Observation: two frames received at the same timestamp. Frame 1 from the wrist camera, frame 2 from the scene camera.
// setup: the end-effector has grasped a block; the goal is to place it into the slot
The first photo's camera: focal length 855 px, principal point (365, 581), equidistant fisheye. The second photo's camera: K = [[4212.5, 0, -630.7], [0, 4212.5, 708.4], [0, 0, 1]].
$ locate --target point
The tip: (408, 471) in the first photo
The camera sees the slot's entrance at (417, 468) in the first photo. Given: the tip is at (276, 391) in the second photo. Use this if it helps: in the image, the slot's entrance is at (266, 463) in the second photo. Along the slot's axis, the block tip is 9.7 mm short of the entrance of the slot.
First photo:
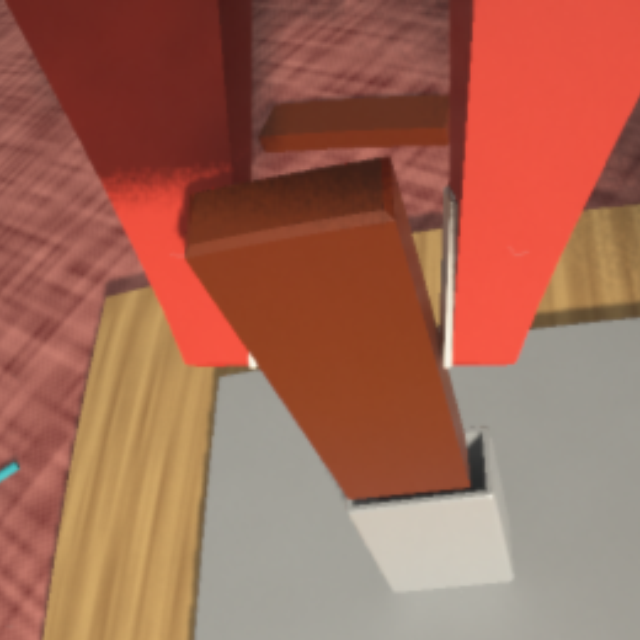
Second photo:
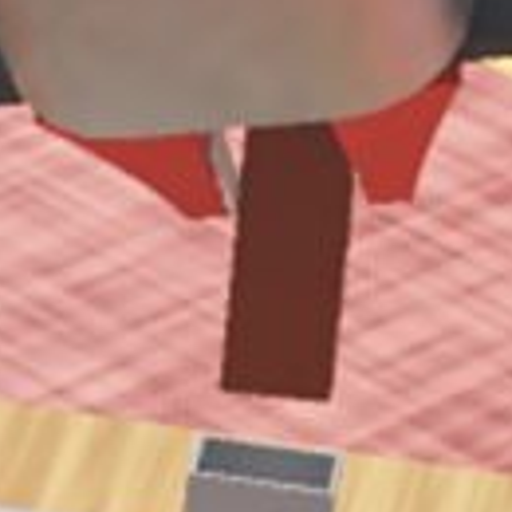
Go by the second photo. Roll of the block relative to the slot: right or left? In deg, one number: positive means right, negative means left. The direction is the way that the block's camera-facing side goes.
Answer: 0
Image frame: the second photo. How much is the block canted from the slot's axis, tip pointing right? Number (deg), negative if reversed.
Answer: 2
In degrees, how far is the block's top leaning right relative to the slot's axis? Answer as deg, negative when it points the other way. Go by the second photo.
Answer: -2
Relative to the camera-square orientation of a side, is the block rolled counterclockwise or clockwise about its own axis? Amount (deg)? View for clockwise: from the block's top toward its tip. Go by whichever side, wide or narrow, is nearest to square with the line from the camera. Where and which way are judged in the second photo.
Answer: 4° clockwise
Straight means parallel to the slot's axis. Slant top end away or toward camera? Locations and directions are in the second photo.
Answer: toward
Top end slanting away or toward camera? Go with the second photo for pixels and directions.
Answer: away
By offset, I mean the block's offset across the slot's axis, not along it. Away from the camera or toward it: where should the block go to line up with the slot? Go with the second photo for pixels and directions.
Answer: Toward it
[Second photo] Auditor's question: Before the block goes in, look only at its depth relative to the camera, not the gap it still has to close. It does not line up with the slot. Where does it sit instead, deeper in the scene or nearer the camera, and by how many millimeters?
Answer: Deeper in the scene, 6.4 mm
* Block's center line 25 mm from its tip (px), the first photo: (374, 395)
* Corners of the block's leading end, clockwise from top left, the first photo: (353, 459), (462, 447), (465, 484), (354, 496)
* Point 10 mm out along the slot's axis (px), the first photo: (404, 434)
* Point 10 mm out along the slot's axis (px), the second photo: (273, 410)
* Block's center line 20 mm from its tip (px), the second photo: (288, 276)
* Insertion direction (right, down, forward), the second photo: [0.01, 0.81, 0.59]
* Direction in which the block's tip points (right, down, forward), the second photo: [0.00, 0.89, 0.46]
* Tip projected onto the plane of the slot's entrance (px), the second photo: (269, 442)
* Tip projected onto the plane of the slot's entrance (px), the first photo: (420, 502)
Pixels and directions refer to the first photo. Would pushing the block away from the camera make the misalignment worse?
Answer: No
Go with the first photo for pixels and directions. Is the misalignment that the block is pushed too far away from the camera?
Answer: No
